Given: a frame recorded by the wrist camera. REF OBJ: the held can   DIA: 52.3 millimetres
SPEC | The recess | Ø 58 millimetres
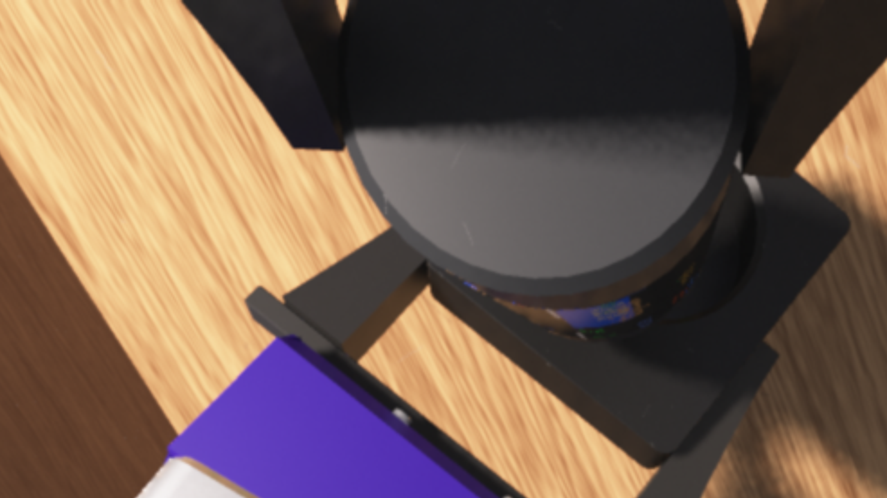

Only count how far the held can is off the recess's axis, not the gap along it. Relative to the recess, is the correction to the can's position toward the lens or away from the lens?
Away from the lens

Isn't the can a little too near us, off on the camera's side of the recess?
Yes

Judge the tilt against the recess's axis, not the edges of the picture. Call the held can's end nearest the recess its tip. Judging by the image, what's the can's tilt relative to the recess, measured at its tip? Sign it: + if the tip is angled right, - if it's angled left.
6°

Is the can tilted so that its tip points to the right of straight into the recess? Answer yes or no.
yes

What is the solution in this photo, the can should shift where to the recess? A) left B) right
B

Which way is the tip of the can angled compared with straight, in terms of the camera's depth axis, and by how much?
Away from the camera, 19°

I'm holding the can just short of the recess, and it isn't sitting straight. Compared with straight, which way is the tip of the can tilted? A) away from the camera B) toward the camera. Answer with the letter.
A

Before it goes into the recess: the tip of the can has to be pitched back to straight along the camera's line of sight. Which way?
Toward the lens
